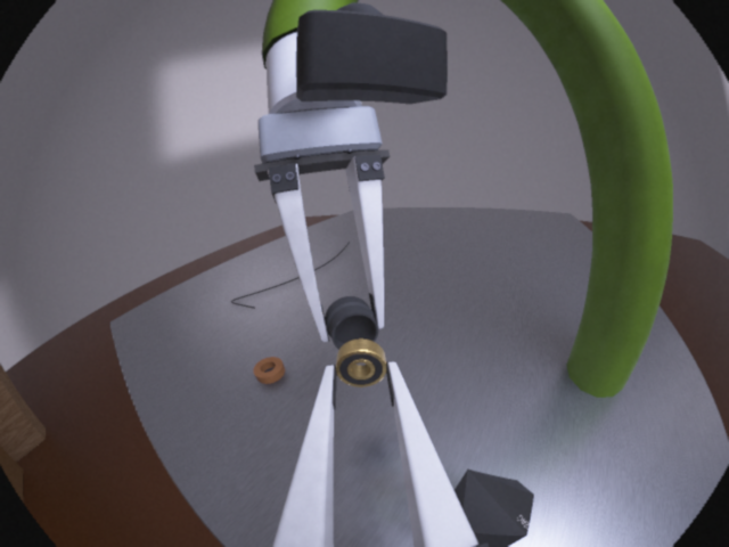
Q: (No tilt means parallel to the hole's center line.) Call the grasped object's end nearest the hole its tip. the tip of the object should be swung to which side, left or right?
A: left

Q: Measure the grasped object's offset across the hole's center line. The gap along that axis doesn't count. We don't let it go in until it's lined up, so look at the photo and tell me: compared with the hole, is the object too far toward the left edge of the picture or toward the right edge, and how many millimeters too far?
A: Toward the left edge, 3.1 mm

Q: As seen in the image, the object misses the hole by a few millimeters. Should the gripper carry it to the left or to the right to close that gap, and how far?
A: To the right, 3.1 mm
